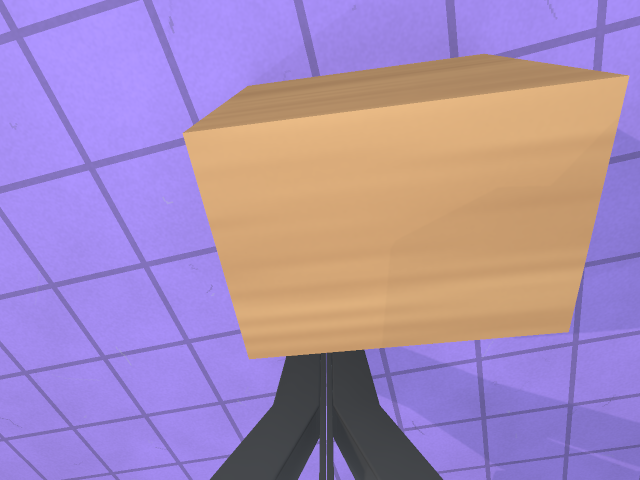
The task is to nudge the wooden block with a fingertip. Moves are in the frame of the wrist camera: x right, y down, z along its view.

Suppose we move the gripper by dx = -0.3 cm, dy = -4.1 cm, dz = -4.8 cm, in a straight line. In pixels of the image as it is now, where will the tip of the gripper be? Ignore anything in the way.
[311, 172]

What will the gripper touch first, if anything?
The wooden block
